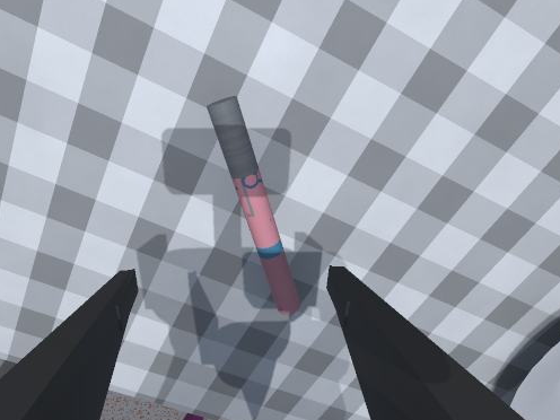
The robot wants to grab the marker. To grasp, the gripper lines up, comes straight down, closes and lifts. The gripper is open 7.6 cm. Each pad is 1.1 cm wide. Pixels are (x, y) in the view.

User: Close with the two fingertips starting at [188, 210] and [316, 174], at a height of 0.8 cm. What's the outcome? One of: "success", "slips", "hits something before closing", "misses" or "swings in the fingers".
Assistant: success
